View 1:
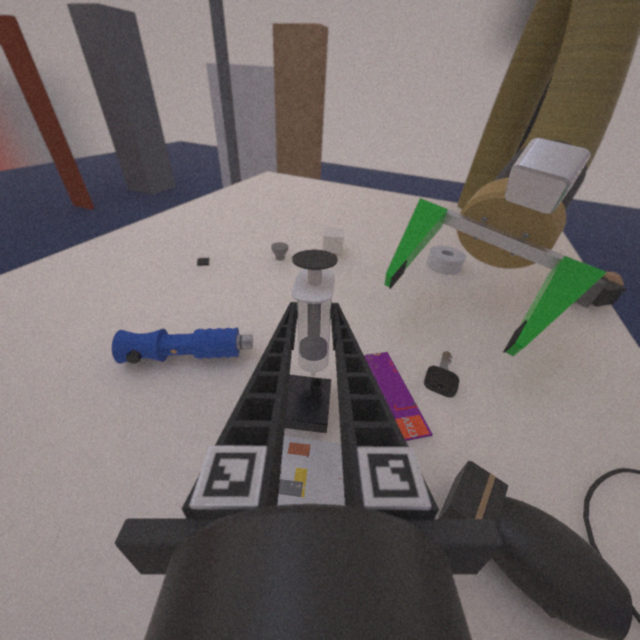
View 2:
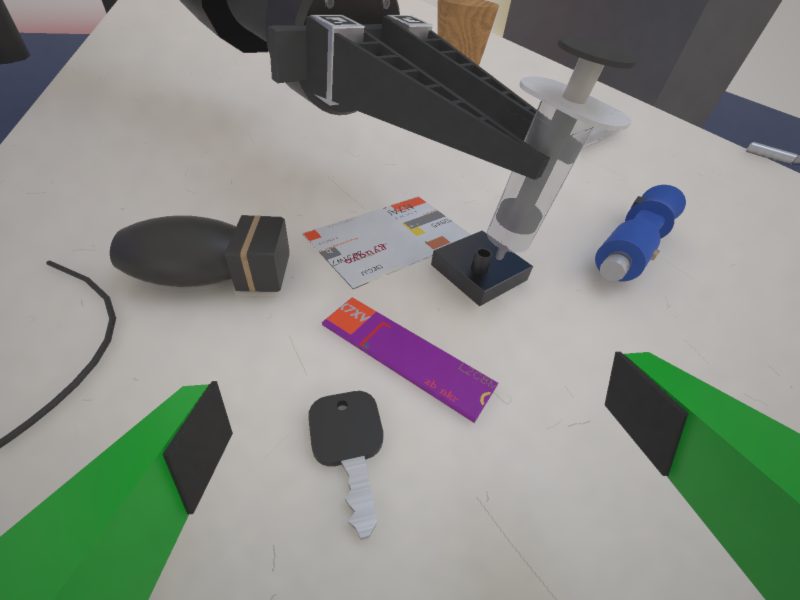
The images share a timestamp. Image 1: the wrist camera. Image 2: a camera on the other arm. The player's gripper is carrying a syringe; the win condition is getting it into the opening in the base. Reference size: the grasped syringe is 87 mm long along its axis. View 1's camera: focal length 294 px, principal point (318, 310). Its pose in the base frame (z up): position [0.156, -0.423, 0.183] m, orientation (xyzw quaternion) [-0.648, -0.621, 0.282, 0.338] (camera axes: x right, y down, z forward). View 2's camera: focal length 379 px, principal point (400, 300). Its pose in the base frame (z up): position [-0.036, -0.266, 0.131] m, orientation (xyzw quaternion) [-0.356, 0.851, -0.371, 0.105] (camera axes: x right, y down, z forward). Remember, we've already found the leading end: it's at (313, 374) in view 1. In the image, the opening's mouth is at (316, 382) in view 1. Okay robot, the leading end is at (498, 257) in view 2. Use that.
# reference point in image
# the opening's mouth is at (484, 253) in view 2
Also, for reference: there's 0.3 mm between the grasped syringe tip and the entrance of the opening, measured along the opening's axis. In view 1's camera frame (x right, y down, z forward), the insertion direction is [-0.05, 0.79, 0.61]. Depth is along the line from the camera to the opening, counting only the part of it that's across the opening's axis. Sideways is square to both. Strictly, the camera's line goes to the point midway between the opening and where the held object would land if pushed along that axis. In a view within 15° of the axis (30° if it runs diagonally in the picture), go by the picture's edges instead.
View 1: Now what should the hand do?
Swing the syringe's tail end 2° to the right and 5° nearer to the camera, pivoting on its leading end. Shift the syringe 3.0 mm to the right and 6.8 mm nearer to the camera. Then guide it straight in.
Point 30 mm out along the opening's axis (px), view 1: (319, 352)
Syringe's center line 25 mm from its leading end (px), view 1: (313, 347)
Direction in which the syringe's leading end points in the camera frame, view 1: [-0.02, 0.84, 0.54]
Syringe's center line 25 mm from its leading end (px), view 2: (519, 214)
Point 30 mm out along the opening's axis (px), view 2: (500, 197)
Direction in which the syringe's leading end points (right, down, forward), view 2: [-0.17, 0.67, 0.72]
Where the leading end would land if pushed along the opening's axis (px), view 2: (498, 258)
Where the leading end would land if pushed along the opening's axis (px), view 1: (313, 374)
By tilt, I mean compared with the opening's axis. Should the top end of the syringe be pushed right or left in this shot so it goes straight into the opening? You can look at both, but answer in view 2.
Left.
